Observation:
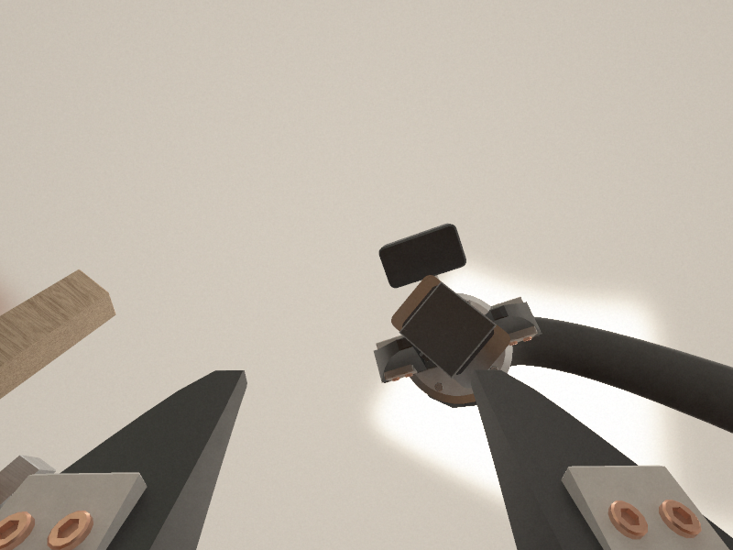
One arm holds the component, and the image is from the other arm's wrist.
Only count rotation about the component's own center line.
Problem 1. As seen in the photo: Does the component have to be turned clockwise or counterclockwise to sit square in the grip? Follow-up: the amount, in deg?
clockwise, 32°
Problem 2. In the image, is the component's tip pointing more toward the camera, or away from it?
toward
